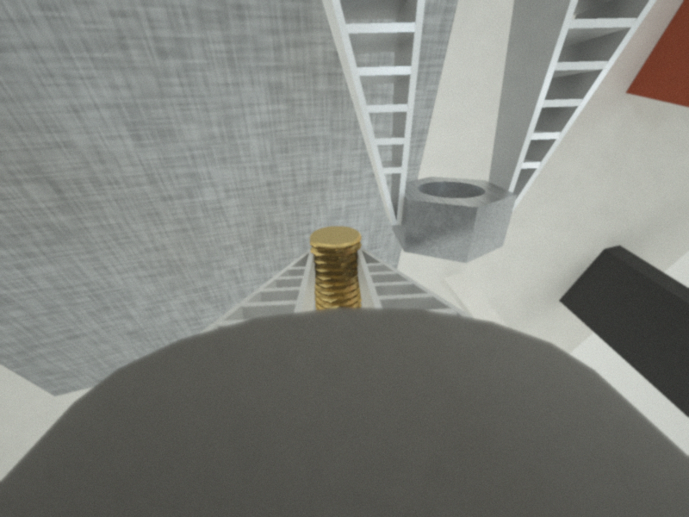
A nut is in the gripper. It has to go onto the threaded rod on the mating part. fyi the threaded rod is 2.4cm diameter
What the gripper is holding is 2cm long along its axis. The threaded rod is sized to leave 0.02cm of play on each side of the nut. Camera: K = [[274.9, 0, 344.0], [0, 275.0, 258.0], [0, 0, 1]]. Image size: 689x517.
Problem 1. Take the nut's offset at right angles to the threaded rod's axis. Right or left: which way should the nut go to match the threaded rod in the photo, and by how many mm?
Left, 46 mm
